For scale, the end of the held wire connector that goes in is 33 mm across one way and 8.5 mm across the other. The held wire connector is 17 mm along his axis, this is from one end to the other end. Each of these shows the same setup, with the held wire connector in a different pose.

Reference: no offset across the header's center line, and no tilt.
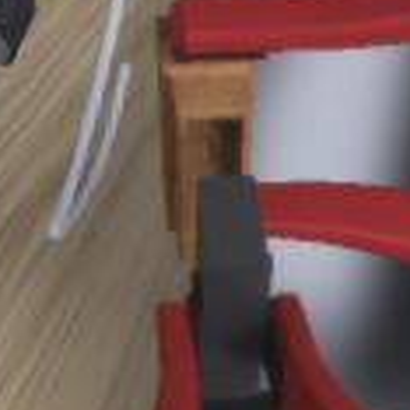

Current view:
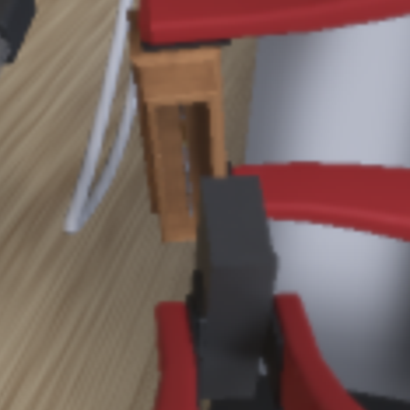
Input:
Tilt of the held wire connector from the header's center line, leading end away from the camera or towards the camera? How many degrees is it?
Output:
0°
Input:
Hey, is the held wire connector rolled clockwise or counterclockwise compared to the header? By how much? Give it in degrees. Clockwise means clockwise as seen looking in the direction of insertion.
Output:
clockwise, 6°
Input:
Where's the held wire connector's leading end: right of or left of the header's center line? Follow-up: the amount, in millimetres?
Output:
right, 4 mm
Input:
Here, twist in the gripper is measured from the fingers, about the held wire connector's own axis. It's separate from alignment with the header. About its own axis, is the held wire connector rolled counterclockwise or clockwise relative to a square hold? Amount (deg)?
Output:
clockwise, 2°
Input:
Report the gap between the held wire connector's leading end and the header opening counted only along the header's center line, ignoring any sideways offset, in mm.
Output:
19 mm

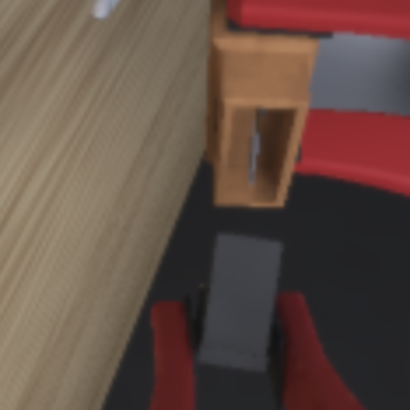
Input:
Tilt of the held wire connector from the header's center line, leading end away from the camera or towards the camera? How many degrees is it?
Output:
towards, 19°
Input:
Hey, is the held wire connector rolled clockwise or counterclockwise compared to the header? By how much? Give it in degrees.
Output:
0°
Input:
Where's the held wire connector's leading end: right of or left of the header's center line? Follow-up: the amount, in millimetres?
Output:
left, 2 mm
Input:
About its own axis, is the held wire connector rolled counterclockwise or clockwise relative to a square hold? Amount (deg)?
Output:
counterclockwise, 4°
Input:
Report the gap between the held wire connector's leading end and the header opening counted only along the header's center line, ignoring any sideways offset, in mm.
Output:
12 mm

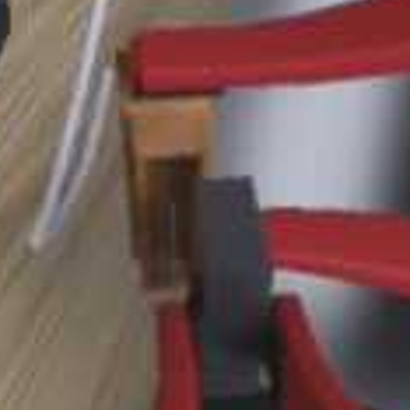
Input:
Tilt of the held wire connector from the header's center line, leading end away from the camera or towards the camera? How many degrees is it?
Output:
towards, 2°
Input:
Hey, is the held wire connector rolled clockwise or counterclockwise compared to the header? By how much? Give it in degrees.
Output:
0°
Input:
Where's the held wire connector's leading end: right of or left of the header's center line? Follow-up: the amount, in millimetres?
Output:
right, 7 mm
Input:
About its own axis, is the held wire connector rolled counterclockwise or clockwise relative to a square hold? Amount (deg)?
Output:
0°
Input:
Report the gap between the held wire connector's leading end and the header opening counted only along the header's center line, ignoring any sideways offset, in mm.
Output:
9 mm

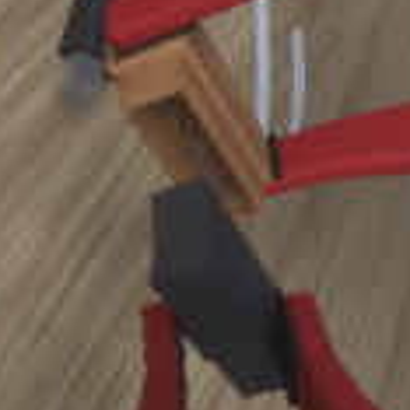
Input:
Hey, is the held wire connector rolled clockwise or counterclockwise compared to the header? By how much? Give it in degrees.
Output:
0°
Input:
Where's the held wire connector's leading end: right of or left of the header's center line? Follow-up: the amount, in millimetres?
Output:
right, 2 mm
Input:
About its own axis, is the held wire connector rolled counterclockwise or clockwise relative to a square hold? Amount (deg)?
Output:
counterclockwise, 24°
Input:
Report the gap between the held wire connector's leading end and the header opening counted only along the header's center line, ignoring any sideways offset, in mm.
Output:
20 mm

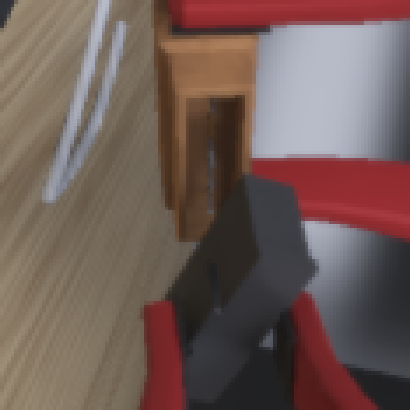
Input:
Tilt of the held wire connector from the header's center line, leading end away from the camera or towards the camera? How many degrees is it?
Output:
away, 5°
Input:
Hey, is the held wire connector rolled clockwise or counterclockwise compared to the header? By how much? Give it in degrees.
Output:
clockwise, 24°
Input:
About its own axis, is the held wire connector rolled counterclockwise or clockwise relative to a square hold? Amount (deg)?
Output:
clockwise, 24°
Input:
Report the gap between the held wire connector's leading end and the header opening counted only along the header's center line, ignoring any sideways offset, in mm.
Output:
9 mm

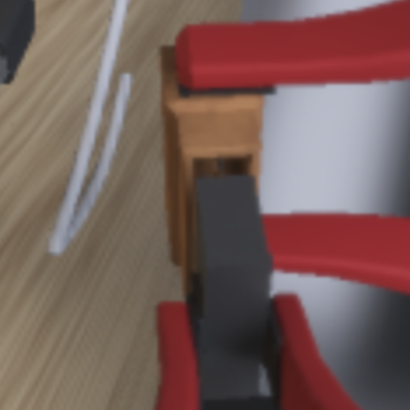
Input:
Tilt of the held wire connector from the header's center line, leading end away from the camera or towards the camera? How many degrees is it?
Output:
0°
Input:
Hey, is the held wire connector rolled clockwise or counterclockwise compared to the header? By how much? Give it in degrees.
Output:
0°
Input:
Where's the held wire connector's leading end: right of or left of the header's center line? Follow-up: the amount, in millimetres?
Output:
0 mm
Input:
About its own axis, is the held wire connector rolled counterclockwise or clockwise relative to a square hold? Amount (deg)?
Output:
0°
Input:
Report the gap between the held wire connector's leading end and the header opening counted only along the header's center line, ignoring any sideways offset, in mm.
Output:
4 mm

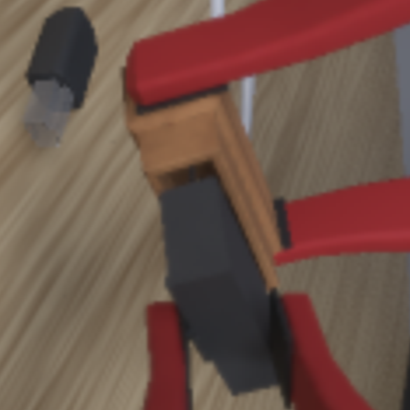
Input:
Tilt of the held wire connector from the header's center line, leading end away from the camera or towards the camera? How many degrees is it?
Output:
towards, 3°
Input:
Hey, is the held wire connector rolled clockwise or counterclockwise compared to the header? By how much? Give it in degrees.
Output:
0°
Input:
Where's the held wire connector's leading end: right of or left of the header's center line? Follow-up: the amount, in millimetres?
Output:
0 mm
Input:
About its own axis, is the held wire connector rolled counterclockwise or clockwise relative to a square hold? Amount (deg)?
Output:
counterclockwise, 18°
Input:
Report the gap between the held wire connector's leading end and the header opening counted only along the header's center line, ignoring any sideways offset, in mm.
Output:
2 mm
